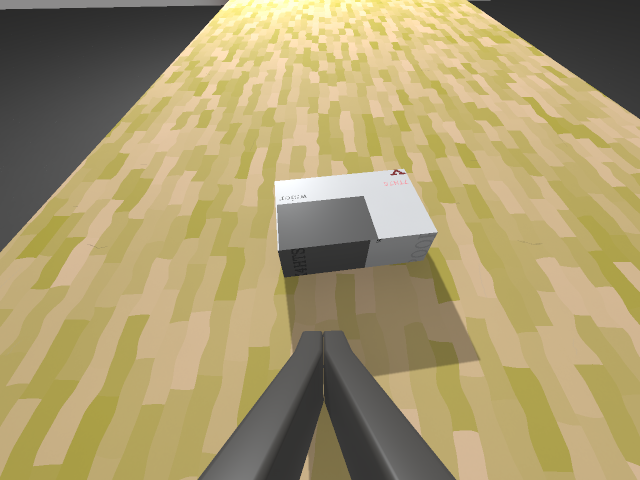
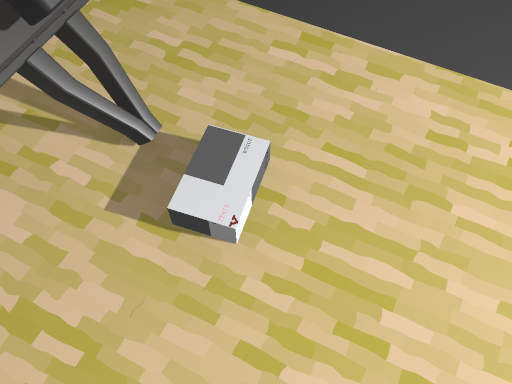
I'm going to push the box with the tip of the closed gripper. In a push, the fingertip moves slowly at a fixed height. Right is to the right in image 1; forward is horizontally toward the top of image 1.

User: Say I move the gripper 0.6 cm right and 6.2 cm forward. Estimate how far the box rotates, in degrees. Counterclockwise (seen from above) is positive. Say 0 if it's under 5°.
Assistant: -11

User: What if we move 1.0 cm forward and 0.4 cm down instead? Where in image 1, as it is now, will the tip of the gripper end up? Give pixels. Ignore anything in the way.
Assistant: (323, 336)
